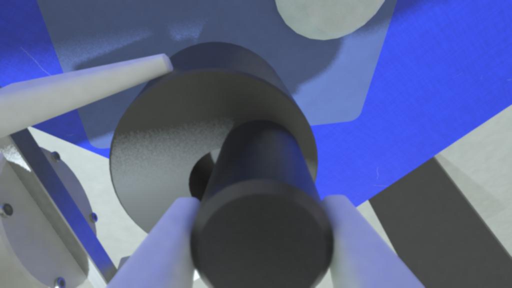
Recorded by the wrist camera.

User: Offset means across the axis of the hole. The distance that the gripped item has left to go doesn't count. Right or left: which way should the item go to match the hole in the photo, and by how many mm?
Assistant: Left, 13 mm
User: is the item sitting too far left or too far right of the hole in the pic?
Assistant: too far right
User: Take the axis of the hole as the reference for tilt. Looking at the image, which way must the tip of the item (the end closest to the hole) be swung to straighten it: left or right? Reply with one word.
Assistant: left
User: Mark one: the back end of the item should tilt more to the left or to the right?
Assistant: right
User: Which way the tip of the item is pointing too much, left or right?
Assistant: It points too much to the right.
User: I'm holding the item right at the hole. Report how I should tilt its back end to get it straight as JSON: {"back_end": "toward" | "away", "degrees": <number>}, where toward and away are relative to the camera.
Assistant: {"back_end": "away", "degrees": 8}
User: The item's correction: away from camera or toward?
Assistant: Away from the camera.
